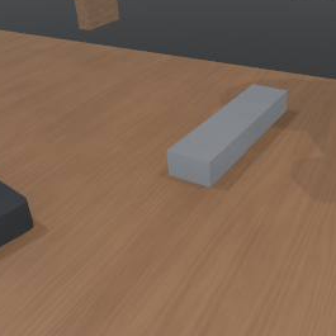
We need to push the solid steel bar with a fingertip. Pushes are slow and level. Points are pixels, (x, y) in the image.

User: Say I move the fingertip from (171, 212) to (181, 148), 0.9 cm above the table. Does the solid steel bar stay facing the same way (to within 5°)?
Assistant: No
